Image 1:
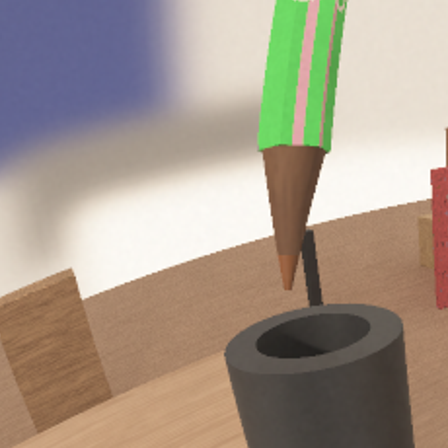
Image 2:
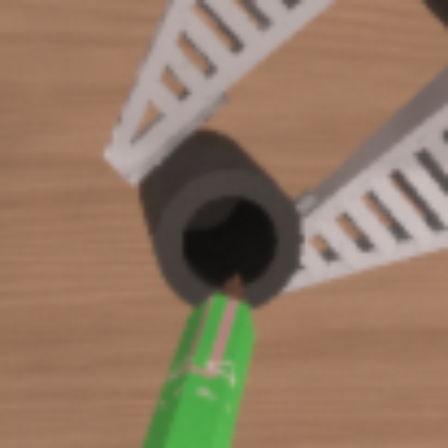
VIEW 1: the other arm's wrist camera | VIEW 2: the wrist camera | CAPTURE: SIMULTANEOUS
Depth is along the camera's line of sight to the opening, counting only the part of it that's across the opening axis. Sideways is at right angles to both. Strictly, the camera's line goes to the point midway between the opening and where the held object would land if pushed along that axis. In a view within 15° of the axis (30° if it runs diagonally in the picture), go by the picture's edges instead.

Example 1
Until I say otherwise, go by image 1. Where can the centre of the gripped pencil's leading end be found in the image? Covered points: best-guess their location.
[288, 290]
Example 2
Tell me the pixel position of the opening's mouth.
[312, 333]
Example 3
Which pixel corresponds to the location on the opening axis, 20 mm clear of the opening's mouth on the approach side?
[292, 164]
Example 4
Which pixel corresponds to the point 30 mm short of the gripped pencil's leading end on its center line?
[304, 53]
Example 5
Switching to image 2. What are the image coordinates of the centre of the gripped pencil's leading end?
[236, 278]
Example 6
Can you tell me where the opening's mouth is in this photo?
[229, 243]
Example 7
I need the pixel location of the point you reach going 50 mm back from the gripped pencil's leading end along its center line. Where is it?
[187, 445]
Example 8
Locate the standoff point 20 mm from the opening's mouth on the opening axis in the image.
[248, 275]
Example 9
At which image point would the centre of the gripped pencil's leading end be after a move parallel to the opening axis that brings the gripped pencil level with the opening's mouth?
[232, 271]
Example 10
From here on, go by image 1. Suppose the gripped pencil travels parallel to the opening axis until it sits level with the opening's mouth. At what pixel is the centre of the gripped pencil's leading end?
[293, 327]
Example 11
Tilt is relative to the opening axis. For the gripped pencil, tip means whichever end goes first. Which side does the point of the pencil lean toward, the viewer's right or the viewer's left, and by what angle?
The viewer's left, 9°
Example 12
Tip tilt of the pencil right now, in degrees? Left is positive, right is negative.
+9°
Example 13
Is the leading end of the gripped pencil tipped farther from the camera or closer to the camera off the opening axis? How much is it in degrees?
Closer, 12°
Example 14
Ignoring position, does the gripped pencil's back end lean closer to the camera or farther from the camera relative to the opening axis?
Farther
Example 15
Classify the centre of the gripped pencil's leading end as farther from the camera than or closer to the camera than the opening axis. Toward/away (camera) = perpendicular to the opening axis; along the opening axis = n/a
Farther
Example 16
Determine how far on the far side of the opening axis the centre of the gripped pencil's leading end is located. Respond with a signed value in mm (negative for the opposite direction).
3.7
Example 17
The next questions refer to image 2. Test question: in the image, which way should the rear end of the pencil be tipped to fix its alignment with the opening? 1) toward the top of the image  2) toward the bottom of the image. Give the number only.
1
